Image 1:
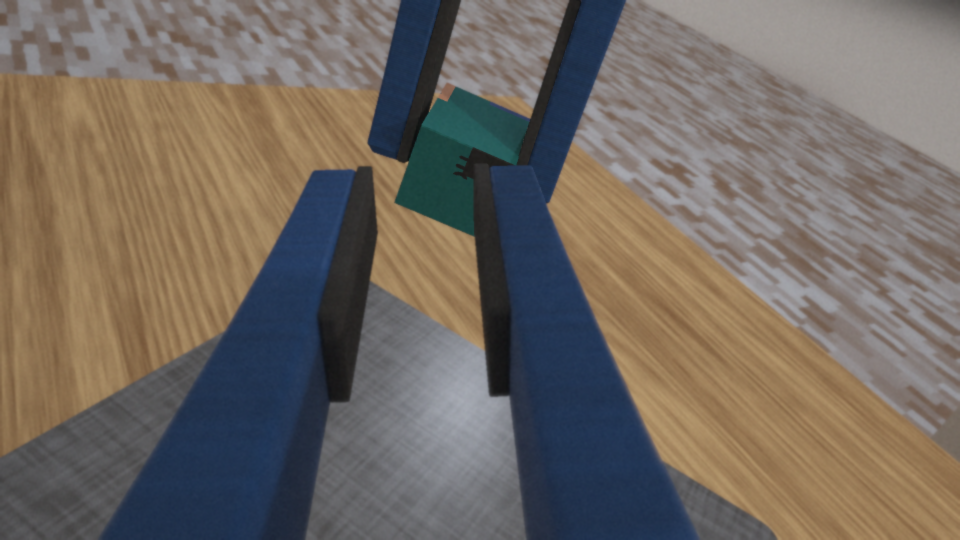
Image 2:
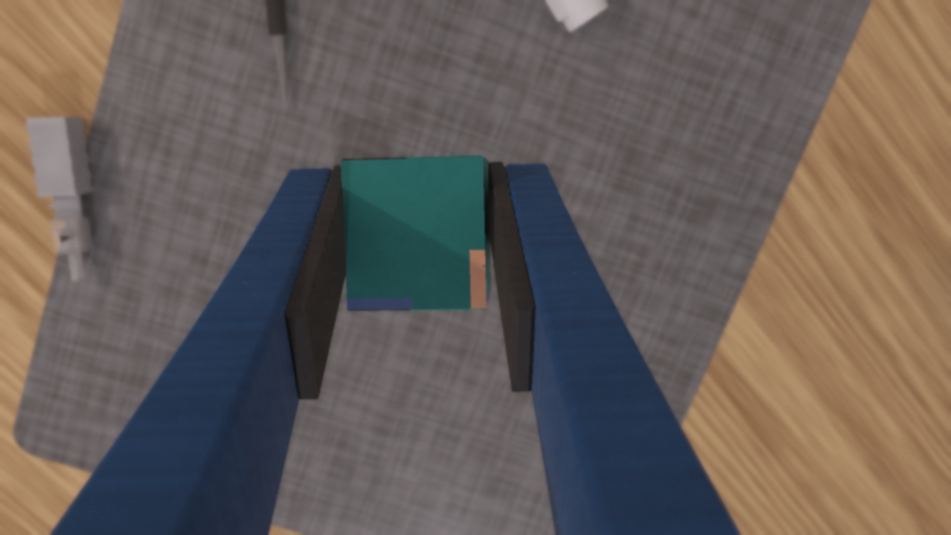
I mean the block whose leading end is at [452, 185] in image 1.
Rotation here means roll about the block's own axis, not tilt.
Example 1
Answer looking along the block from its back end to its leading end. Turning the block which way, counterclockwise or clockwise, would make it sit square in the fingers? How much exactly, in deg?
Clockwise, 6°

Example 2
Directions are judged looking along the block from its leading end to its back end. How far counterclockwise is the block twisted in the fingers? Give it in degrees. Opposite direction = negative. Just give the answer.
-6

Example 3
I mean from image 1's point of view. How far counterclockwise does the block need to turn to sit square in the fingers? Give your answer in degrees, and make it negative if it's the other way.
6

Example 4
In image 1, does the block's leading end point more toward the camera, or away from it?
Toward

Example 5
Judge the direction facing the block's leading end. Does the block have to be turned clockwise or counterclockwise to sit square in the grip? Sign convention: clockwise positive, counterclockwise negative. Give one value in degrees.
-6
